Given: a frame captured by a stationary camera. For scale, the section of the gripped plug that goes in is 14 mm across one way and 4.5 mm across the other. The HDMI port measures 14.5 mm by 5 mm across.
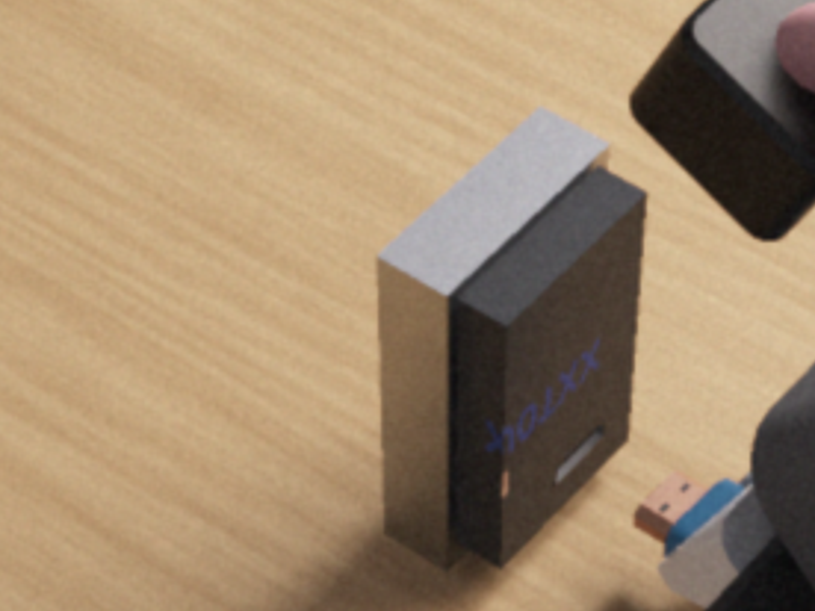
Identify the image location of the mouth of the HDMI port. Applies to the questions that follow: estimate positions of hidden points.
[580, 450]

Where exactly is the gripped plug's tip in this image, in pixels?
[655, 494]

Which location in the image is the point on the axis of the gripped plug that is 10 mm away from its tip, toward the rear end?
[699, 521]

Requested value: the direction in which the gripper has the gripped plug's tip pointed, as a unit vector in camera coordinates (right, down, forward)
[-0.76, -0.53, 0.38]

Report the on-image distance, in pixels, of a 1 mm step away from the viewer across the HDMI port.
2.0

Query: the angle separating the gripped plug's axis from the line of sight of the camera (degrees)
68

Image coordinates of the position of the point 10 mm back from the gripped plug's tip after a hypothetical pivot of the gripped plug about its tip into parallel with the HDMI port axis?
[700, 520]

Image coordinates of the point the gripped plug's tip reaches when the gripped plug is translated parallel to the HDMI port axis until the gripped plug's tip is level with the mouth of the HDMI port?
[580, 450]

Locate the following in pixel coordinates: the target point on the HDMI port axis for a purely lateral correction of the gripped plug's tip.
[656, 494]
